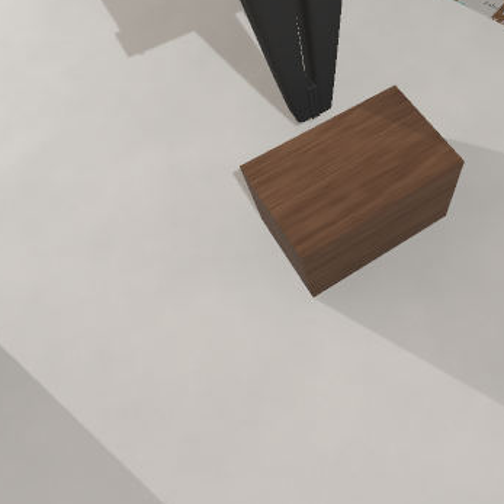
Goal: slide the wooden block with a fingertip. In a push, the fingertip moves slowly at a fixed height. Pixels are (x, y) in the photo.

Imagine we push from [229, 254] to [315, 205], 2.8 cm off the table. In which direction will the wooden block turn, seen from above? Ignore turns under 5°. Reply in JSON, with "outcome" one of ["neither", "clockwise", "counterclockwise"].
{"outcome": "neither"}
